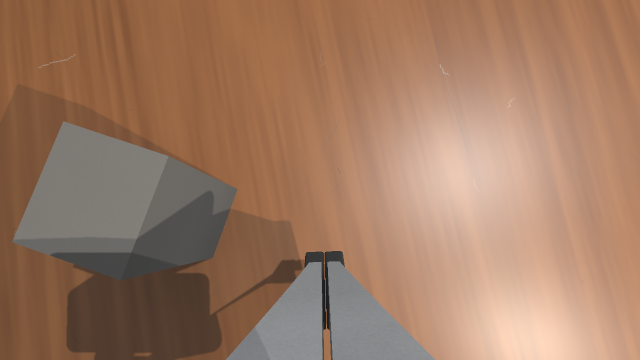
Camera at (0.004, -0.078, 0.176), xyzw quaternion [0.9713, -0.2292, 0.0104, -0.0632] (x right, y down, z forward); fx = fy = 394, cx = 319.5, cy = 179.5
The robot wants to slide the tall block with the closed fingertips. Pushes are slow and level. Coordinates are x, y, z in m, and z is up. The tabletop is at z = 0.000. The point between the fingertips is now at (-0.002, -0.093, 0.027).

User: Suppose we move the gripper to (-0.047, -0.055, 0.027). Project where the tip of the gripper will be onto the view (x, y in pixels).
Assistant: (173, 237)

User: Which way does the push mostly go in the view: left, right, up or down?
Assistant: left

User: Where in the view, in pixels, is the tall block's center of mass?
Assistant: (158, 207)

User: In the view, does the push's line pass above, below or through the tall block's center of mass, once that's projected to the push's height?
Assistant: Below it

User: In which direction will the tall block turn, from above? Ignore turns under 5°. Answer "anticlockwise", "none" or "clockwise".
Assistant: clockwise
